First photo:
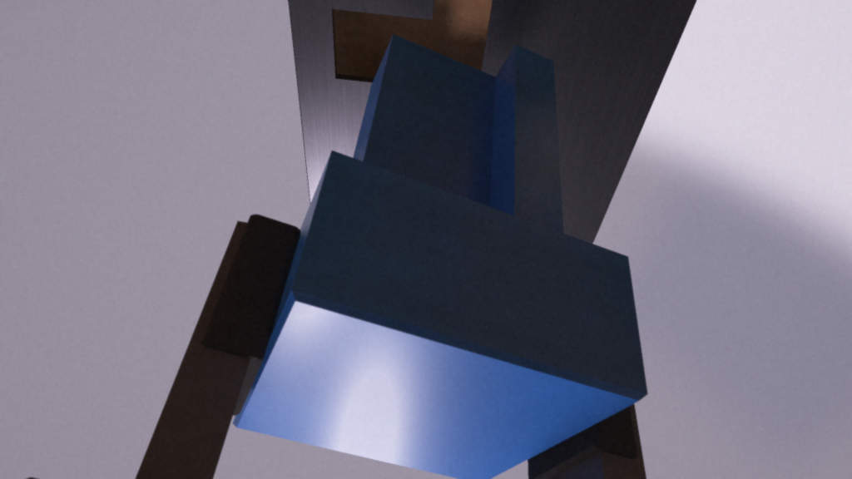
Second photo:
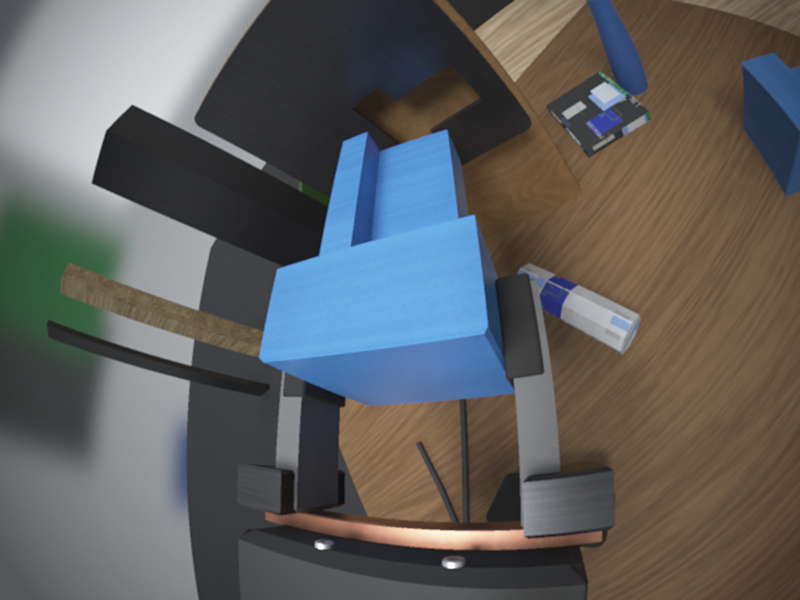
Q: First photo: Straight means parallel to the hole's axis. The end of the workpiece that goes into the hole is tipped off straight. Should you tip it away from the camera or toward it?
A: away
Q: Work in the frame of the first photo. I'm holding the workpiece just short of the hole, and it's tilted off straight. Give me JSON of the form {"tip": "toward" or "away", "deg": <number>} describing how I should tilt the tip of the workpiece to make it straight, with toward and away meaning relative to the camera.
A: {"tip": "away", "deg": 3}
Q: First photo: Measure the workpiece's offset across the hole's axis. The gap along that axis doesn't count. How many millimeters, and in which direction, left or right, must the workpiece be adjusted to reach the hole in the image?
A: 13.9 mm, left
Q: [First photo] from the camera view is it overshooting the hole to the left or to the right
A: to the right
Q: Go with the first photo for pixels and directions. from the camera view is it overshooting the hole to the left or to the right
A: to the right
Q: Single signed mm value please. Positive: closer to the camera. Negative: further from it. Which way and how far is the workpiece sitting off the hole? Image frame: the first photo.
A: 4.5
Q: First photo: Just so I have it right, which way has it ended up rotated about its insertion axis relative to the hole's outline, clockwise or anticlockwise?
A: Clockwise
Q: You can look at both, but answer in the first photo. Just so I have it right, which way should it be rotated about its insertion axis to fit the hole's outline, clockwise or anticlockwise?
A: Anticlockwise
